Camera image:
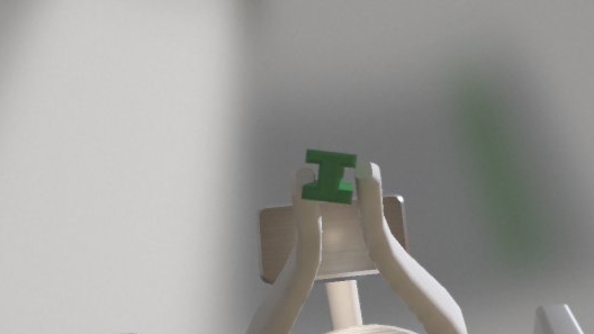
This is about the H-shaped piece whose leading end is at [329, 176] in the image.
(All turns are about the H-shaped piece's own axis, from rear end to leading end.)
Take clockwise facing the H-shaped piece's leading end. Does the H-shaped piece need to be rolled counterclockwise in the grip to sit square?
yes
